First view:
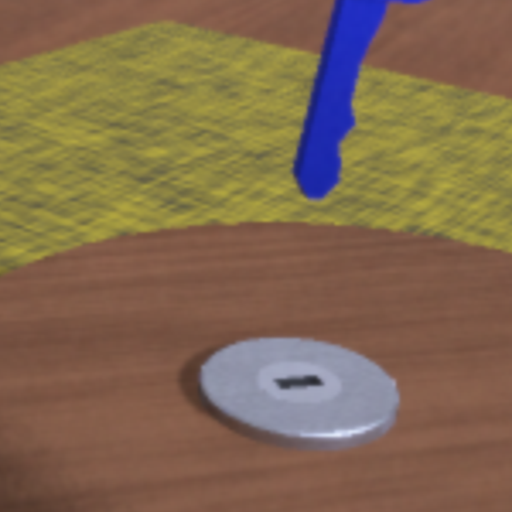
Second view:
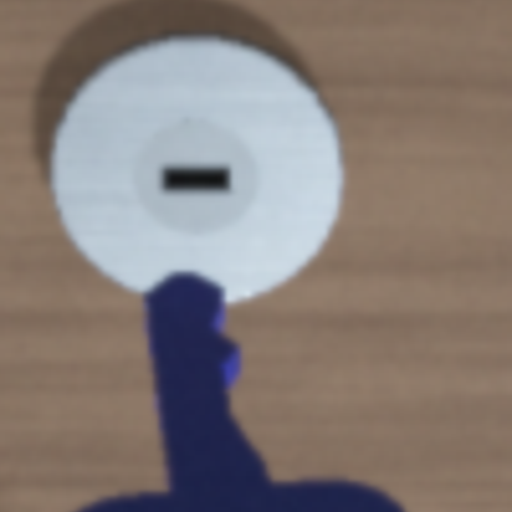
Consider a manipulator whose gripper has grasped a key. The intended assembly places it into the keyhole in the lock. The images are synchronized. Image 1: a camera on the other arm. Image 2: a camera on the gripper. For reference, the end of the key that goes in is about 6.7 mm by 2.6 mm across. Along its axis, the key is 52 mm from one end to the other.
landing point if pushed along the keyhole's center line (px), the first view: (289, 370)
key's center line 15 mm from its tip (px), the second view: (201, 386)
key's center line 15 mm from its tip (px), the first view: (337, 96)
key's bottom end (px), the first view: (311, 196)
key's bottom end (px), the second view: (182, 285)
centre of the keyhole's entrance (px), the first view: (299, 382)
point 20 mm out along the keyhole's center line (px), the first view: (314, 261)
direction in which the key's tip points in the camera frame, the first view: [-0.18, 0.89, 0.41]

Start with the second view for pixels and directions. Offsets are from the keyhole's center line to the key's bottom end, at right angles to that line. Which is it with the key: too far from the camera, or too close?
Too close to the camera, 3.7 mm.

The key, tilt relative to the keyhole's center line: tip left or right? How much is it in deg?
7.8° left

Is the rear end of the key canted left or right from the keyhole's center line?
right
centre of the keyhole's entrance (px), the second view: (196, 178)
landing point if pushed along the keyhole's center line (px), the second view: (195, 145)
